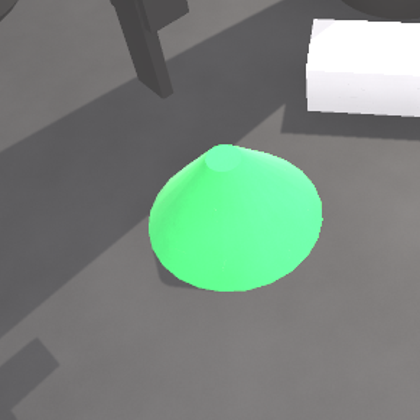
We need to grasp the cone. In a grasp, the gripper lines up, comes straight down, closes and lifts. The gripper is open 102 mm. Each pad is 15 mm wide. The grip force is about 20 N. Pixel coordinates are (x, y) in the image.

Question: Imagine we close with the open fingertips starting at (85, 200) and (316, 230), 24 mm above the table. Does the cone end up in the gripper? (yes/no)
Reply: no
